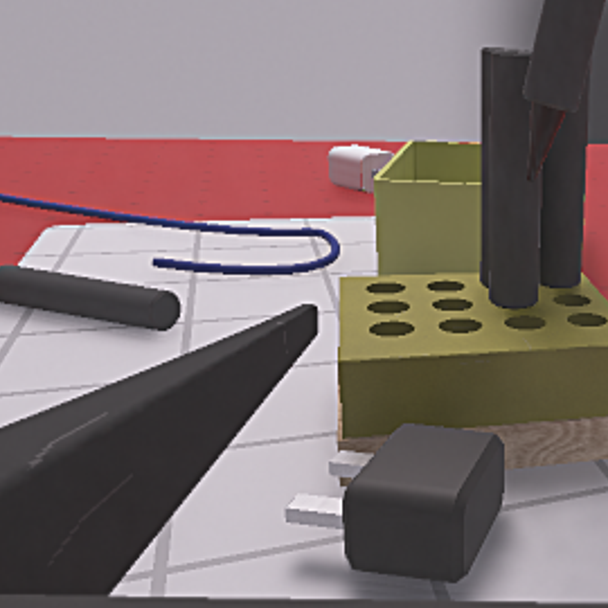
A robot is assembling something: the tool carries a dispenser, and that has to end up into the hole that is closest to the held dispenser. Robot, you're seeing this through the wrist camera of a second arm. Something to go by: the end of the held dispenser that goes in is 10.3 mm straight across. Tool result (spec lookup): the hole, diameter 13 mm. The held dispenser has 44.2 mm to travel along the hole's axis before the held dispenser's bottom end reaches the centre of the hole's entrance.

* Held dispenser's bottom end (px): (530, 180)
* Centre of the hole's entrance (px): (525, 322)
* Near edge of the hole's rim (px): (525, 329)
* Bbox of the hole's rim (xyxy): [504, 315, 546, 329]
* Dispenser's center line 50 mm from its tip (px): (574, 3)
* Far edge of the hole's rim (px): (525, 315)
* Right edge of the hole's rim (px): (546, 323)
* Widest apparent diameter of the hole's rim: 42 px
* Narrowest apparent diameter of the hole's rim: 14 px
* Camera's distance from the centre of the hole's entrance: 25.6 cm
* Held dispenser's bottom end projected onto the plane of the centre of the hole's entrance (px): (527, 324)
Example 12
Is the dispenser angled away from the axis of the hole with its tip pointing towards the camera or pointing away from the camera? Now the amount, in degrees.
Towards, 2°
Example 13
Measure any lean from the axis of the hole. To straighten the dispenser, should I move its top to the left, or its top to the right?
Top to the left
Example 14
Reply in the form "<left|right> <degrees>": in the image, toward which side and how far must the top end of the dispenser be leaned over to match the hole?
left 12
